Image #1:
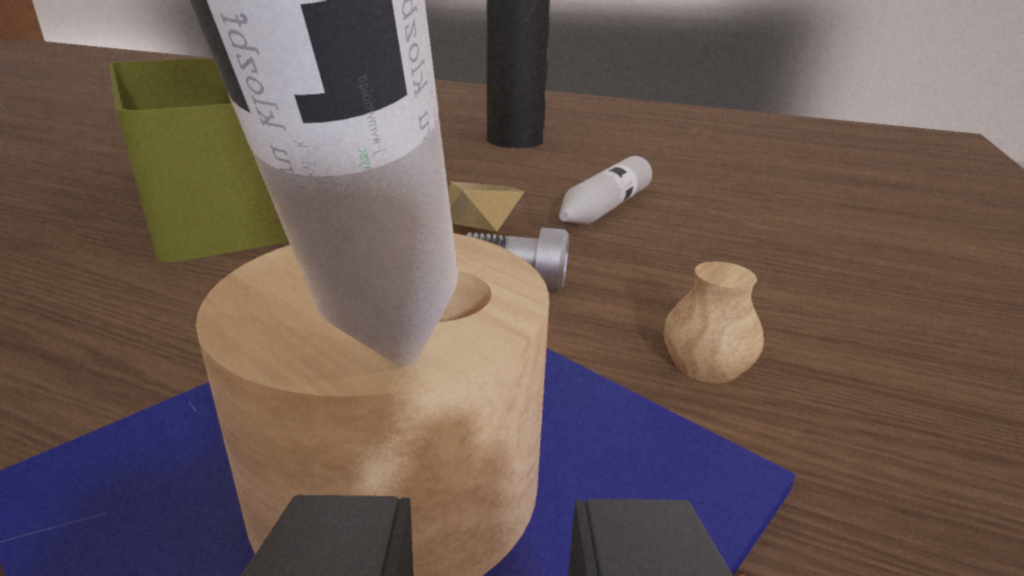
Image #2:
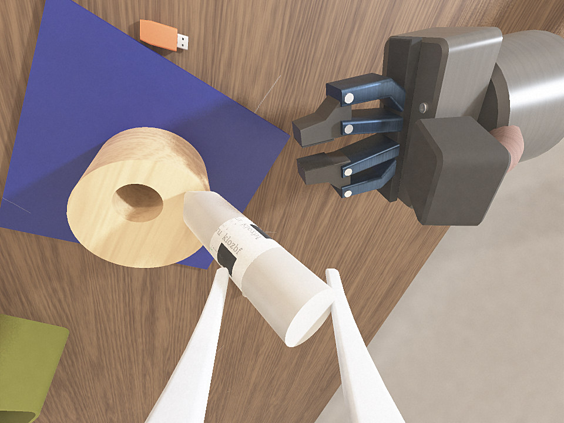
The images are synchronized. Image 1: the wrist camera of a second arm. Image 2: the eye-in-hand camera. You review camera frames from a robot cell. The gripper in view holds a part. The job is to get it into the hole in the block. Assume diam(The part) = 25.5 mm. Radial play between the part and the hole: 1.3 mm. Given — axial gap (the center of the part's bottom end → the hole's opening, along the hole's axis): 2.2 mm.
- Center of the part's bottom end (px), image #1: (405, 353)
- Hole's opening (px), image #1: (435, 293)
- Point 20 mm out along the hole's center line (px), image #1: (433, 218)
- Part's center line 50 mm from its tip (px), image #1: (352, 151)
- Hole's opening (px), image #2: (138, 203)
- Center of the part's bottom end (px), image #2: (189, 195)
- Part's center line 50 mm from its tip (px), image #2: (228, 234)
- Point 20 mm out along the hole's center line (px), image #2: (133, 222)
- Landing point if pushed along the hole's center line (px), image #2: (189, 193)
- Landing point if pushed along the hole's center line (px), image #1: (405, 362)
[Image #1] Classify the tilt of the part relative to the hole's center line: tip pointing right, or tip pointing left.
Right
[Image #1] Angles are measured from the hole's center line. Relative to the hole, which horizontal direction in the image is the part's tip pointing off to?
Right
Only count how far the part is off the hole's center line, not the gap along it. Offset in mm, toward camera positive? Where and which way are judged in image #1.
29.5 mm
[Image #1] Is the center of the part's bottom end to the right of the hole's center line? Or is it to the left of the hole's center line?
Left
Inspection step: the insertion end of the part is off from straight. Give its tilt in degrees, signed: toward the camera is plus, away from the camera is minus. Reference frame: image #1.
-20°
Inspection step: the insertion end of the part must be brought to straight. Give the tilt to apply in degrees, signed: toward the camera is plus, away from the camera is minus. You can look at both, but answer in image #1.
20°
